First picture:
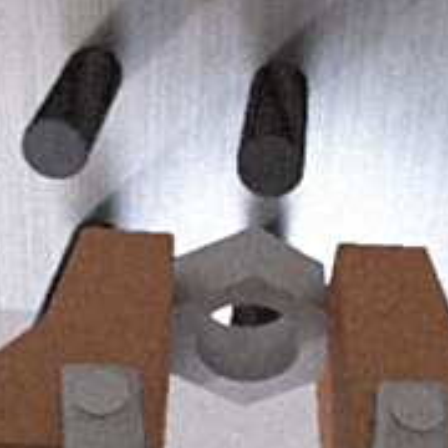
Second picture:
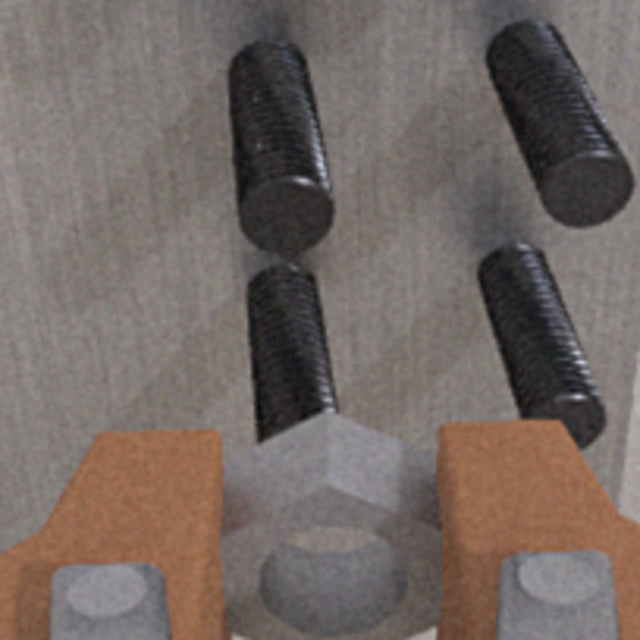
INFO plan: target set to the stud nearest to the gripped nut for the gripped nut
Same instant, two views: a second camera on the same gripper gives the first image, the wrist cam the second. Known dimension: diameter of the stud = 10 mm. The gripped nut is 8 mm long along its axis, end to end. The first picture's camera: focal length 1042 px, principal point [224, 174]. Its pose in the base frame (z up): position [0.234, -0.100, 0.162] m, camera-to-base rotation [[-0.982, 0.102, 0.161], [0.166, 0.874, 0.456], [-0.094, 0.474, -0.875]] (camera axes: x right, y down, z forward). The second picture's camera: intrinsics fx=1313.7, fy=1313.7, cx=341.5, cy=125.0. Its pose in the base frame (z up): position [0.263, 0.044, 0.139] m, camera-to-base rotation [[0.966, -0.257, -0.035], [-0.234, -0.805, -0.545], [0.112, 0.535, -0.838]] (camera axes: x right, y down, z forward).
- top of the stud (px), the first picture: [270, 169]
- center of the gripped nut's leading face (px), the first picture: [248, 290]
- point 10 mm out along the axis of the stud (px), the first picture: [265, 205]
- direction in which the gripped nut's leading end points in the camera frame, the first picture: [0.01, -0.57, 0.82]
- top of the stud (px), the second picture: [287, 218]
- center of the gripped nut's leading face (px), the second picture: [331, 500]
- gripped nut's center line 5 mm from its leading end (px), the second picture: [332, 547]
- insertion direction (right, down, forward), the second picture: [-0.11, -0.53, 0.84]
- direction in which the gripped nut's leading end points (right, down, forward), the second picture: [-0.02, -0.45, 0.89]
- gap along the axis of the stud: 33.8 mm
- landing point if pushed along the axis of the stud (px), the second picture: [295, 240]
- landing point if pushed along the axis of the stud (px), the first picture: [266, 150]

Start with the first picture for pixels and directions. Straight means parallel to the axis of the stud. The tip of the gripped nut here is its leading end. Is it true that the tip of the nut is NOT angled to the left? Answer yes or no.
no

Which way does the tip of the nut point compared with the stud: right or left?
Left

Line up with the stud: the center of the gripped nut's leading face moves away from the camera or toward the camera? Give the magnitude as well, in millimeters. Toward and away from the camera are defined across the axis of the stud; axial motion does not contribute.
away, 2.8 mm

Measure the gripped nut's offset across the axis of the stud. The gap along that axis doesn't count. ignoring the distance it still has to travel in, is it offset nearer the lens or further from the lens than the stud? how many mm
nearer the lens, 2.8 mm

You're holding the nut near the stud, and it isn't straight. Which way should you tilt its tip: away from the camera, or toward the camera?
away

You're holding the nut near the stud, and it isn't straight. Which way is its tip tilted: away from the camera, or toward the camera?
toward
